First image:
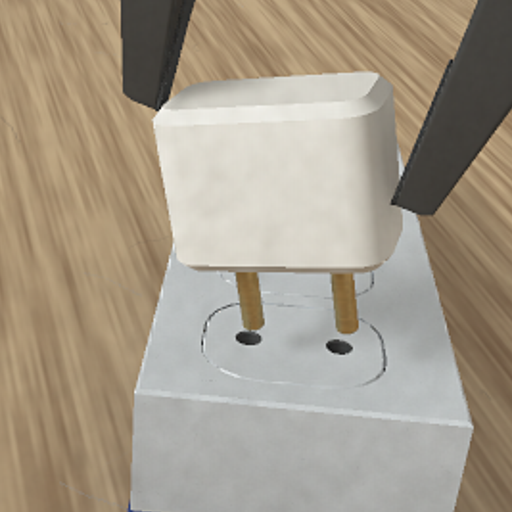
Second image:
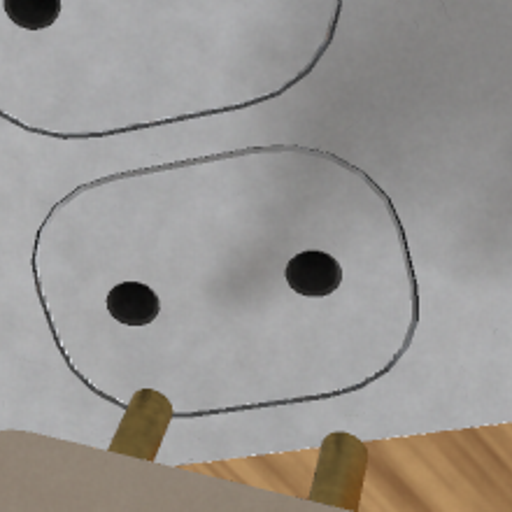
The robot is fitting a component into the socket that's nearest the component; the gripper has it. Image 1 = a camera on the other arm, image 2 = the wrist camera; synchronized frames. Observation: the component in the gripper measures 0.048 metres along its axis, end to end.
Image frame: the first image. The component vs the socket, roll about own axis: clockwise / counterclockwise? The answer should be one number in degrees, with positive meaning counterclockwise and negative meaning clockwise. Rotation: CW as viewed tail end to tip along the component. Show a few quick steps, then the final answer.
Across its tip, its midline runs from (244, 326) to (358, 330)
Matched to the socket, that would run from (241, 333) to (359, 323)
So it's rolled about 15° clockwise
=> -15
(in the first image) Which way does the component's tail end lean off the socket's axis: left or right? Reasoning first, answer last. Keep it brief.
Tip at (300, 328)
30 mm back along its center line: (282, 185)
If it were straight, that would be at (317, 188)
The difference has a component of 35.7 px left
At about 5.48 px/mm, that's 35.7 / 5.48 = 6.5 mm
Its tail end leans asin(6.5 / 30) = 13° that way, so its tip points right
=> Left
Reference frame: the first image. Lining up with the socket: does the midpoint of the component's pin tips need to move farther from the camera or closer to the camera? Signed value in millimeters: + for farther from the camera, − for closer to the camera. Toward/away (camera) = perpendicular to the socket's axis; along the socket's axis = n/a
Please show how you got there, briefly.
The first image: tip at (300, 328), socket at (293, 342)
The second image: tip at (246, 424), socket at (221, 289)
Let g be the gap along the axis, d the offset away from the first image's camera, and s the offset to the right in the first image
s ≈ 0.9 mm
In the first image it looks 2.9 mm out along the axis: 0.84 g + 0.54 d = 2.9
In the second image it looks 12.6 mm out along the axis: 0.59 g - 0.79 d - 0.18 s = 12.6
Solving: g = 9.3 mm, d = -9.2 mm
=> 9.2
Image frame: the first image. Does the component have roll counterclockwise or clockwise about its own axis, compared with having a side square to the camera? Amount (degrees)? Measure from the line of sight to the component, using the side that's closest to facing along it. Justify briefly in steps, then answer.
Across its tip, its midline runs from (244, 326) to (358, 330)
Square to the camera, that would run from (241, 335) to (359, 321)
So it's rolled about 18° clockwise
=> 18° clockwise
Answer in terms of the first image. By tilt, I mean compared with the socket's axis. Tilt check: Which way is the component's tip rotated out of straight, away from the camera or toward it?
The tip is rotated 2° toward the camera.
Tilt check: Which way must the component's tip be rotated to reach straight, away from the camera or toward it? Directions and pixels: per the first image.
The tip must be rotated 2° away from the camera.
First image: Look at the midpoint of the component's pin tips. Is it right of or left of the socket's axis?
Right
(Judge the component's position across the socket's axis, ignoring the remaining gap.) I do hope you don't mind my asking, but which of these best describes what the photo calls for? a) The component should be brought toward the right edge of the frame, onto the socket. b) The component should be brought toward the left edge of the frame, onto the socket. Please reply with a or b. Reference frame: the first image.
b
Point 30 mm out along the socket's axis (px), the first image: (309, 213)
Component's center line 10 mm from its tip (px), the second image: (221, 500)
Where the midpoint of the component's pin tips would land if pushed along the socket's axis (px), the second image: (247, 361)
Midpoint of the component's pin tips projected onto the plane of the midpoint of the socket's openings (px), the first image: (295, 367)
